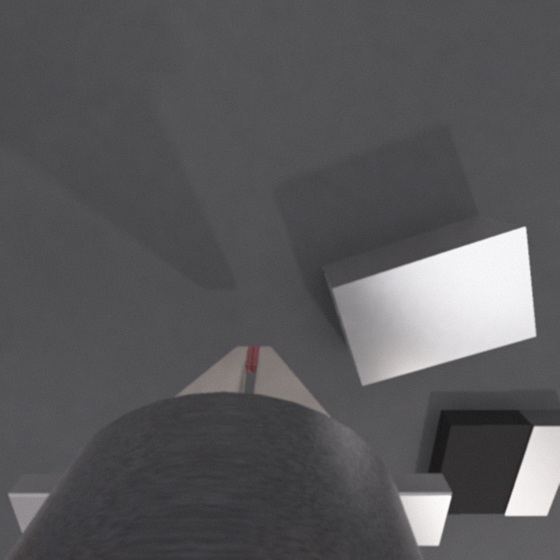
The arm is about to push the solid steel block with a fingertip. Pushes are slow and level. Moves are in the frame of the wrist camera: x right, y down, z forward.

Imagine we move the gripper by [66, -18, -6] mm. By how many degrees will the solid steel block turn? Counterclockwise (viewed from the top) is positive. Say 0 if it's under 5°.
0

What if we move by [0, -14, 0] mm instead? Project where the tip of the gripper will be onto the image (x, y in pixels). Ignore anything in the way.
[254, 319]
